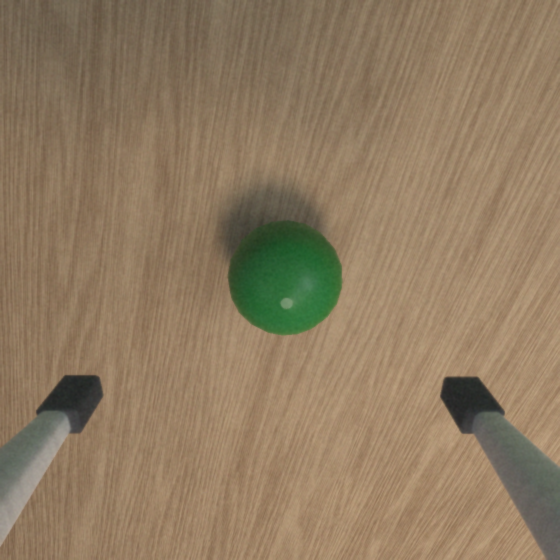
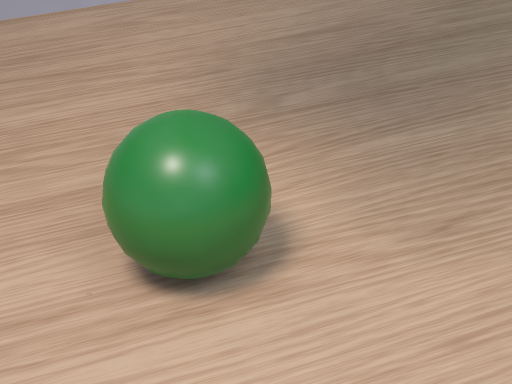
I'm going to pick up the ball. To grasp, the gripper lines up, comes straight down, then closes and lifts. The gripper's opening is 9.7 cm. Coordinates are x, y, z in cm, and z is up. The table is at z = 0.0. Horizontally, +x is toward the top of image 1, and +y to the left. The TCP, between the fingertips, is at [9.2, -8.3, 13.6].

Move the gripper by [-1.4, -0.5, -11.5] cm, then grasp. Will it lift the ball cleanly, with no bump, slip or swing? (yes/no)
yes
